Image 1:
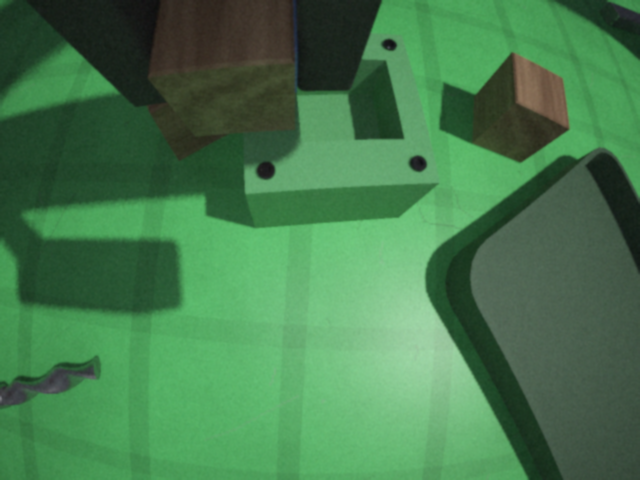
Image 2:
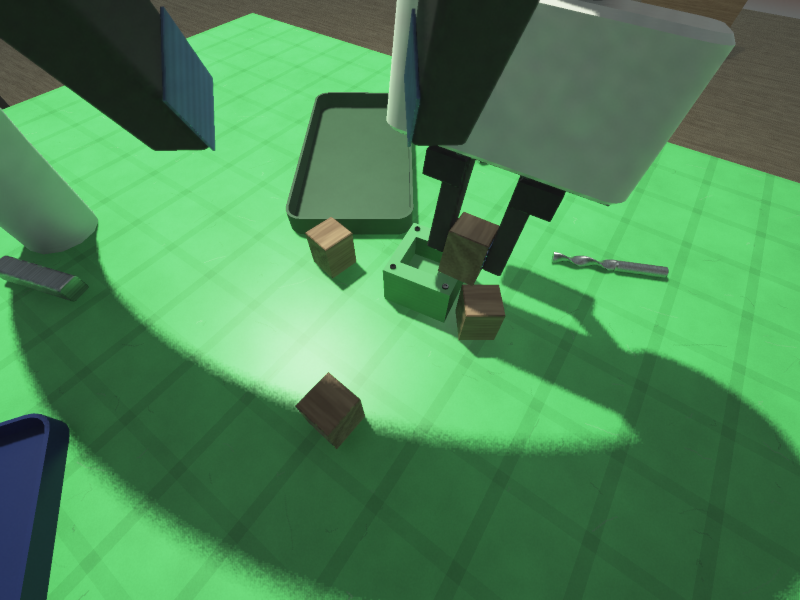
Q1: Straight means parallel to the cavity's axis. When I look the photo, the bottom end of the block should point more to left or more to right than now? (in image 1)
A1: left
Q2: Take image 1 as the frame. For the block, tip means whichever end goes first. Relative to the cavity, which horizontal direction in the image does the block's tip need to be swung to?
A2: Left
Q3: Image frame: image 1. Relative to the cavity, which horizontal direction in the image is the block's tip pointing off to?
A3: Right
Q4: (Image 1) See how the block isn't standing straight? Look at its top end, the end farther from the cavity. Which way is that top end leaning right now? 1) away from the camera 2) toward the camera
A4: 2
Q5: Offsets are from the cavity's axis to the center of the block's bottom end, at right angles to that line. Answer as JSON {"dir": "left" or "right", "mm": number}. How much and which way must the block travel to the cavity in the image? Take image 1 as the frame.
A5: {"dir": "right", "mm": 28.2}
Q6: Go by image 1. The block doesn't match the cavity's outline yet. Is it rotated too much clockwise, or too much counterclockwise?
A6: It's rotated too much clockwise.
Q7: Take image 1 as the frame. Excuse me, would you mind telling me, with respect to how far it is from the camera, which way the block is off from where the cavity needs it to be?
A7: Too near the camera
